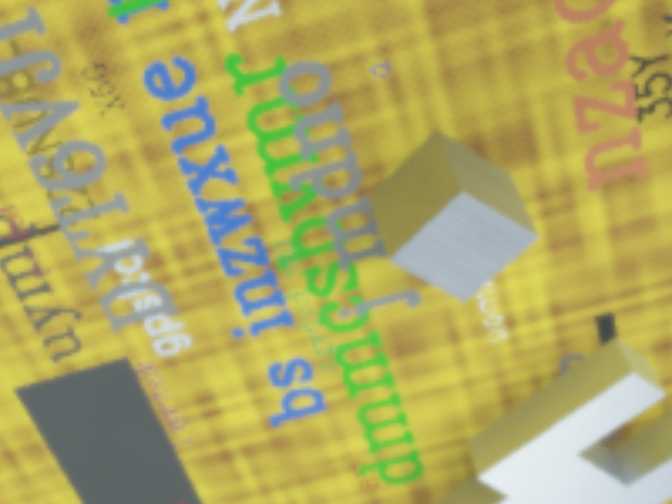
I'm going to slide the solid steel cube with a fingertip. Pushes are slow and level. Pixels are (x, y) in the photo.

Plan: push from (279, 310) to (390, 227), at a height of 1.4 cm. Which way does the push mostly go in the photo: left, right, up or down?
right

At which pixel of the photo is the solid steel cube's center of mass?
(450, 216)

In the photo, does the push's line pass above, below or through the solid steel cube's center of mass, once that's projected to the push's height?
Above it

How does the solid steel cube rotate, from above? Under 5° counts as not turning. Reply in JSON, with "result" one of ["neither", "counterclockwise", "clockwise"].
{"result": "clockwise"}
